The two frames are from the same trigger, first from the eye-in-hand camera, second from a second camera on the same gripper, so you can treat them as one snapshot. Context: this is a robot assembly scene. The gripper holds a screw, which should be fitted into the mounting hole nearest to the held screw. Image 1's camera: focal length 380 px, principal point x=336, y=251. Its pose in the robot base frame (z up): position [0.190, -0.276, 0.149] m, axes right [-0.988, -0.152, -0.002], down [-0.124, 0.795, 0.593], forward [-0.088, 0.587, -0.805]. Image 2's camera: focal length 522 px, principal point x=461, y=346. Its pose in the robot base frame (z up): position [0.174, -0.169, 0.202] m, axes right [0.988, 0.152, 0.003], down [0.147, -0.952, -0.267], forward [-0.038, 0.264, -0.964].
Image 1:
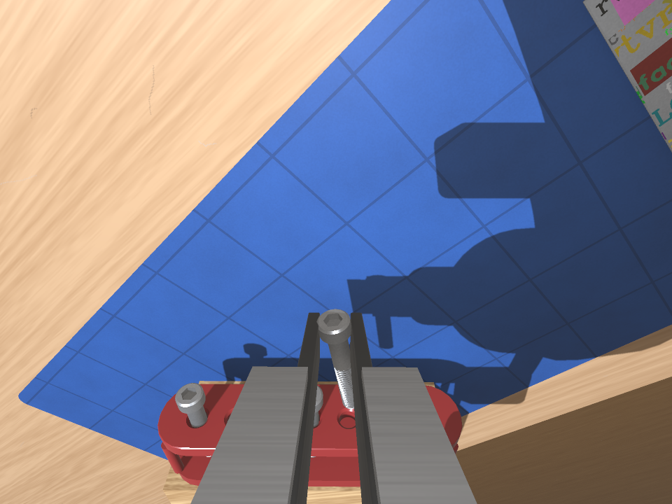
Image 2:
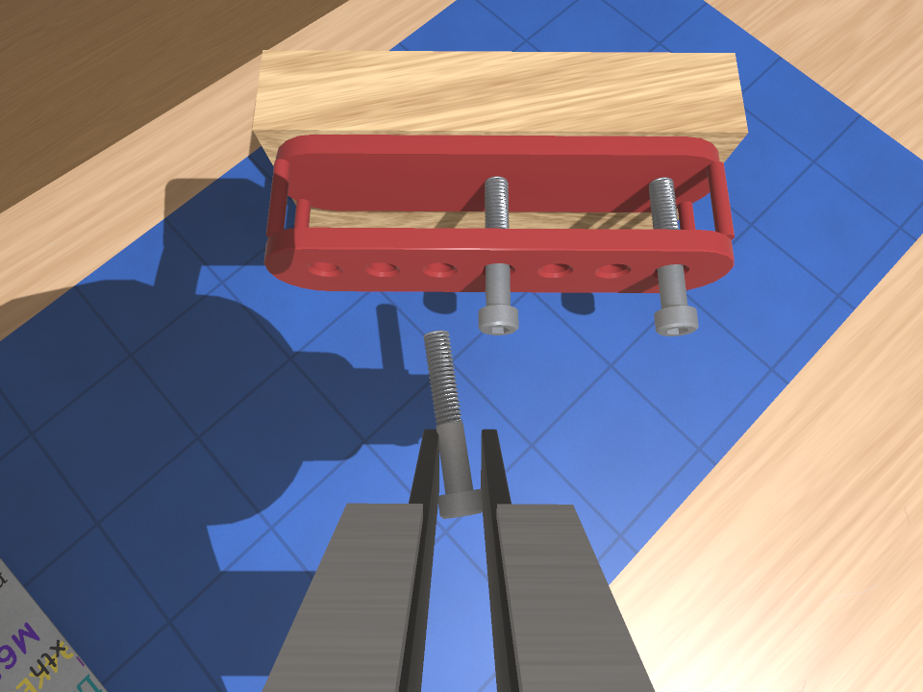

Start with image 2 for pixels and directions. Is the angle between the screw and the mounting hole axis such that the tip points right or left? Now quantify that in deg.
Left, 9 degrees

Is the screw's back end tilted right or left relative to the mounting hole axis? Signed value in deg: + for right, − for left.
9

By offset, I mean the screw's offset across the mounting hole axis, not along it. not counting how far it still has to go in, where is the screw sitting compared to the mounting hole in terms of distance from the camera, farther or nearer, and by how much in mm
nearer, 5.3 mm

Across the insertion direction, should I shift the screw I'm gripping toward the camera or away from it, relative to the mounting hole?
I should shift it away from the camera.

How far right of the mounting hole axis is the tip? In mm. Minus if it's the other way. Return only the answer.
-0.9

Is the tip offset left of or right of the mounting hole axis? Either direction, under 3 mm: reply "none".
none
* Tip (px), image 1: x=351, y=401
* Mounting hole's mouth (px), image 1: x=348, y=418
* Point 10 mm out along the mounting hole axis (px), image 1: x=349, y=406
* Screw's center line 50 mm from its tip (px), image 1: x=333, y=323
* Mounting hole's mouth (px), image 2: x=440, y=270
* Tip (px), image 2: x=436, y=334
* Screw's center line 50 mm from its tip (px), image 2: x=461, y=507
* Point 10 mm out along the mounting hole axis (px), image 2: x=439, y=299
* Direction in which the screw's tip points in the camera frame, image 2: [-0.15, -0.95, 0.26]
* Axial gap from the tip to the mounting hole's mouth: 22.9 mm
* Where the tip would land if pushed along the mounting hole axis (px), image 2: x=437, y=263
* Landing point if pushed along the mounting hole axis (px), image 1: x=350, y=428
